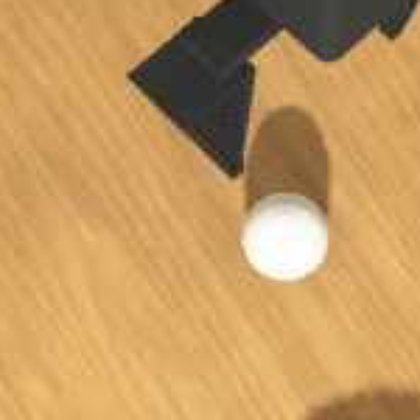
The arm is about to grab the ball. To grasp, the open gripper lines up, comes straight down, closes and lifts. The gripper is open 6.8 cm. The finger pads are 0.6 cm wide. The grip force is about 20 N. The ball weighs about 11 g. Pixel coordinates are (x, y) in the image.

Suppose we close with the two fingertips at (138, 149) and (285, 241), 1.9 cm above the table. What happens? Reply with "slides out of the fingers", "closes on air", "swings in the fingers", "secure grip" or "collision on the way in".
collision on the way in
